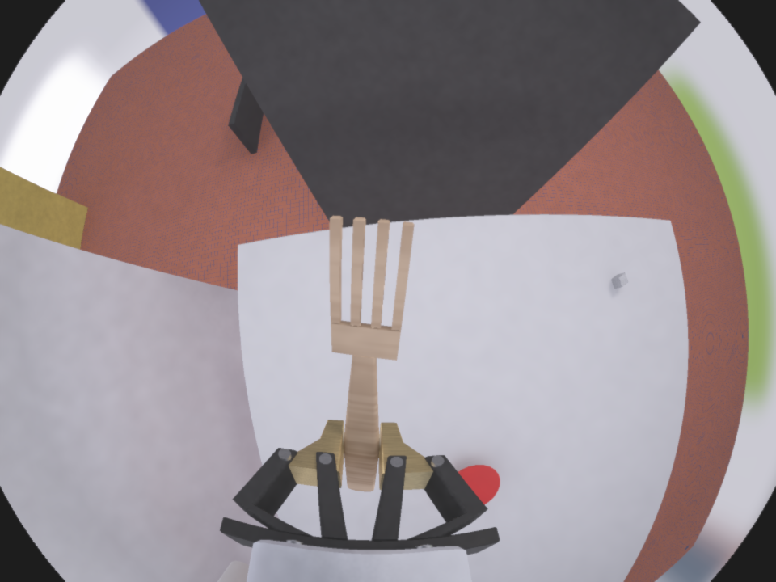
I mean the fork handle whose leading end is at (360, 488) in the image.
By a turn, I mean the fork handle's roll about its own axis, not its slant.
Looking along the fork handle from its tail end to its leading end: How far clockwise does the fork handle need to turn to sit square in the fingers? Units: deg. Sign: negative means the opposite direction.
-6.4
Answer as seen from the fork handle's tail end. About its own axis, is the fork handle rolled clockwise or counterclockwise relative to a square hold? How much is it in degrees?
clockwise, 6.4 deg
